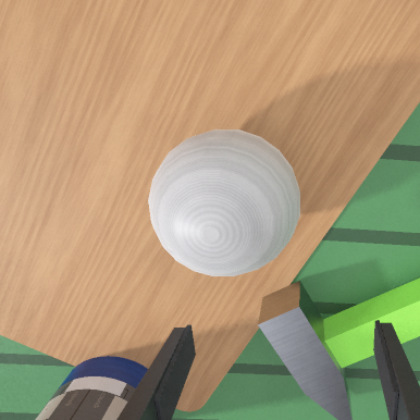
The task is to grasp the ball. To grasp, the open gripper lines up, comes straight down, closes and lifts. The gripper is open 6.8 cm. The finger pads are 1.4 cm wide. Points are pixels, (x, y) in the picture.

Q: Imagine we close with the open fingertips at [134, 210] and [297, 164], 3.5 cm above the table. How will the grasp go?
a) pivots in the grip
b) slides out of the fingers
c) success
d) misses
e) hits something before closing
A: c
